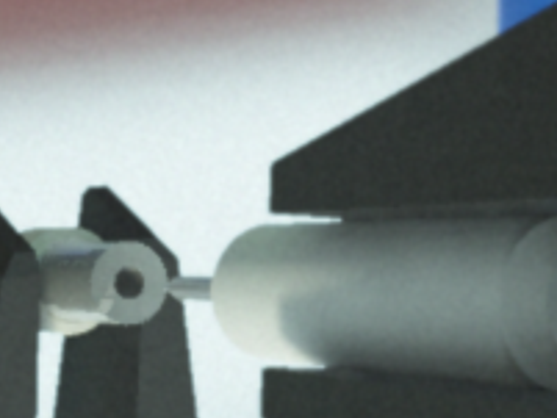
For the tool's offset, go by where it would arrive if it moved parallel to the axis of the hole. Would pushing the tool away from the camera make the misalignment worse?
Yes
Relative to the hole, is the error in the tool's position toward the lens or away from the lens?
Away from the lens
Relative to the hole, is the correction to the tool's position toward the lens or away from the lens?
Toward the lens
